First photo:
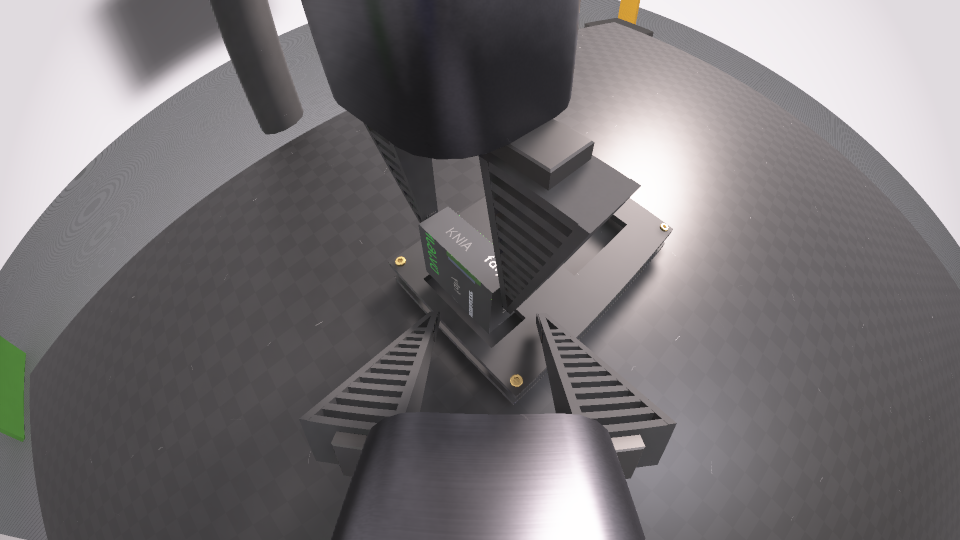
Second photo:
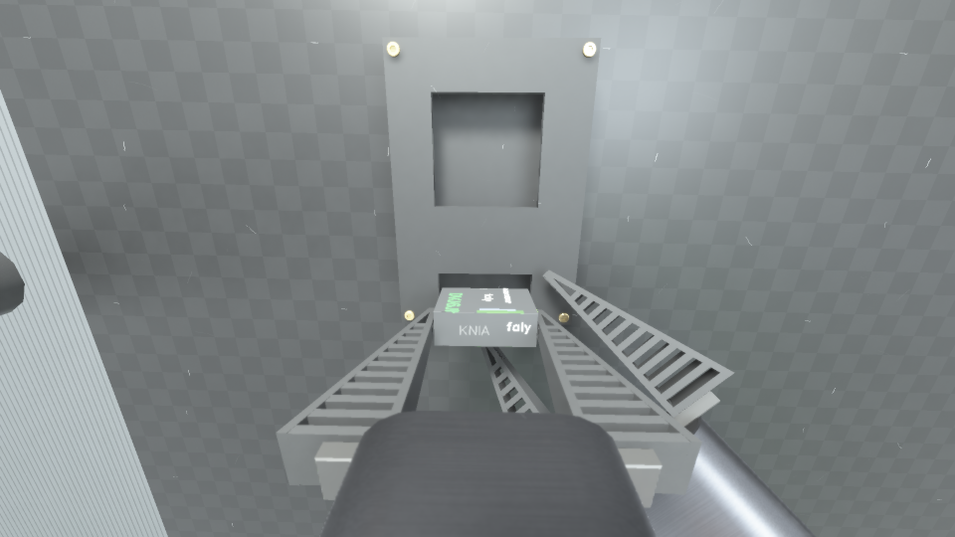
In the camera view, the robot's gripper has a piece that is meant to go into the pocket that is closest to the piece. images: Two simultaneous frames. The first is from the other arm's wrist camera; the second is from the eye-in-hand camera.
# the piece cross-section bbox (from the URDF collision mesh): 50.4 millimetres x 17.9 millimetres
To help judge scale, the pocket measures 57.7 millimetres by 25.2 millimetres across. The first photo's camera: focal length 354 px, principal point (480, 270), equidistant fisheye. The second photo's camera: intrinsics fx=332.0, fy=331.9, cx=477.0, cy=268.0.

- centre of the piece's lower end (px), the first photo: (468, 291)
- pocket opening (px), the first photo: (472, 297)
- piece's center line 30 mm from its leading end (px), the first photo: (468, 256)
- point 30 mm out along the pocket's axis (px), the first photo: (469, 267)
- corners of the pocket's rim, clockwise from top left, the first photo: (423, 278), (456, 254), (525, 318), (491, 348)
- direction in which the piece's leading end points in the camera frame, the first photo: [-0.02, 0.58, 0.81]
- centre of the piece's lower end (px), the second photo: (484, 302)
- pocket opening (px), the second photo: (484, 293)
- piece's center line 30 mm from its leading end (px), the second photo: (485, 323)
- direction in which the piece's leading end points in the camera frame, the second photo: [0.01, -0.25, 0.97]
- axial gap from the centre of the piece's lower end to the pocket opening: 9.7 mm
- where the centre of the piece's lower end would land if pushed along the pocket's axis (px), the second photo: (484, 296)
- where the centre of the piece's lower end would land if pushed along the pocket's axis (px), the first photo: (469, 300)
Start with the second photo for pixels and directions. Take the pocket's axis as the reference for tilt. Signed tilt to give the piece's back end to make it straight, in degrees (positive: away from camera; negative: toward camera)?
+3°
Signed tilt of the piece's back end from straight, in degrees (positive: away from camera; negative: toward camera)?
-3°
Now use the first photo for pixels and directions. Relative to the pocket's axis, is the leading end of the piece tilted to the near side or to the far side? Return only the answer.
near side
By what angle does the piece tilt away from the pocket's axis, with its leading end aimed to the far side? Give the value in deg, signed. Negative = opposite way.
-2
